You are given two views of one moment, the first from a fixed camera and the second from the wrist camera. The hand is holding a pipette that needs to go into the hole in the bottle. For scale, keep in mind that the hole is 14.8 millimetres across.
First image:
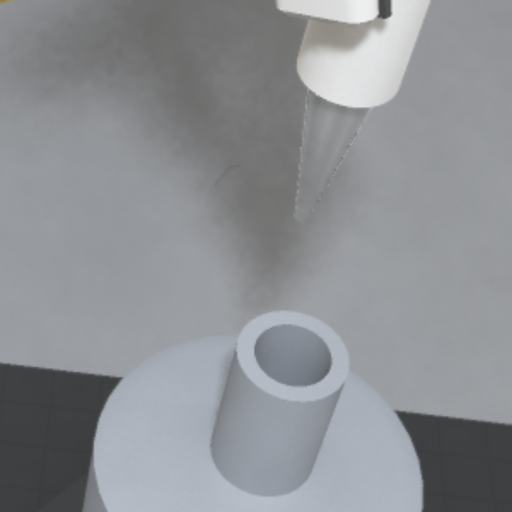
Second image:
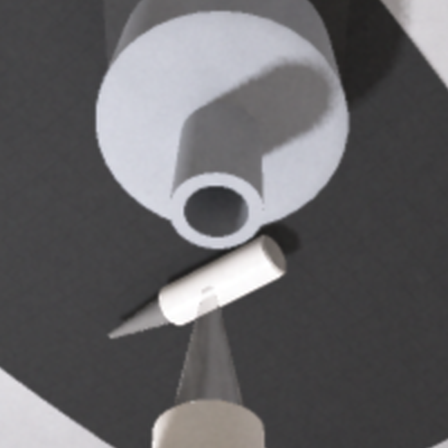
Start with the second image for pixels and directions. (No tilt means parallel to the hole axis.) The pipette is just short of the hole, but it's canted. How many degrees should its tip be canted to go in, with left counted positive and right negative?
-3°
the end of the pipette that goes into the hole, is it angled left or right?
left
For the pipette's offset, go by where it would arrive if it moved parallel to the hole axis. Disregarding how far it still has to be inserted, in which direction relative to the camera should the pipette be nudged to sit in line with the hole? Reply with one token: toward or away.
away
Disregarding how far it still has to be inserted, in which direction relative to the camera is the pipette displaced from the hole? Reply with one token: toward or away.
toward
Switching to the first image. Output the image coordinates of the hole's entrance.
[293, 355]
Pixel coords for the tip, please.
[301, 217]
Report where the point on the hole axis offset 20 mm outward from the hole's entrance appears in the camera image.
[314, 286]
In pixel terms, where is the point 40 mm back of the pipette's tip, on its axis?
[359, 35]
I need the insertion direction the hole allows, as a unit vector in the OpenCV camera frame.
[-0.08, 0.67, 0.74]
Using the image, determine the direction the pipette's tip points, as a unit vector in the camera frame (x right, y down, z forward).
[-0.11, 0.69, 0.72]
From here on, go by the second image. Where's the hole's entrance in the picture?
[216, 212]
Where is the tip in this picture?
[209, 290]
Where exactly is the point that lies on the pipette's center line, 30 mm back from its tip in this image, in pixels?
[208, 419]
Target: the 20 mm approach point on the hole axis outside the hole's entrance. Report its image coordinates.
[212, 270]
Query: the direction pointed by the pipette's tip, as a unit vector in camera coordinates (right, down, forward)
[0.01, -0.40, 0.92]
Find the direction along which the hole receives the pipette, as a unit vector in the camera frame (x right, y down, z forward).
[0.05, -0.40, 0.92]
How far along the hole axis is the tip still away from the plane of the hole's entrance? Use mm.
33.1 mm
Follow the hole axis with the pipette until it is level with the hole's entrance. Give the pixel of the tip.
[215, 189]
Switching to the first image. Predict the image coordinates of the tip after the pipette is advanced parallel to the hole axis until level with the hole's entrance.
[266, 335]
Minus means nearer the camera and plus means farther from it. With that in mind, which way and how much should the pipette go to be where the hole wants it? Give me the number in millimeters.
-2.8 mm
